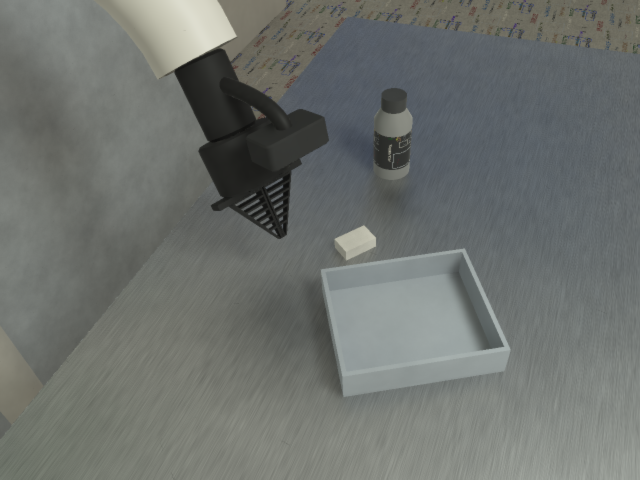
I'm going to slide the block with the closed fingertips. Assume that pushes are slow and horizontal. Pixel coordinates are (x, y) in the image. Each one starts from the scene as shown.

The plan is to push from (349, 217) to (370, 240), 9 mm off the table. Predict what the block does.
It slides, and turns clockwise by about 45° (seen from above).

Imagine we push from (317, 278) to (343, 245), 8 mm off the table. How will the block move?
It slides, and turns clockwise by about 15° (seen from above).

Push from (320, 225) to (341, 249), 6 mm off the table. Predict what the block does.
It slides, and turns counterclockwise by about 25° (seen from above).

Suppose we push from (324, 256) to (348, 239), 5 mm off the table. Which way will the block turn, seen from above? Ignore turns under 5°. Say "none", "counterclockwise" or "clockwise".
clockwise

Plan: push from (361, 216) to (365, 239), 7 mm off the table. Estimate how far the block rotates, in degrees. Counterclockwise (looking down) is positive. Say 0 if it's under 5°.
-36
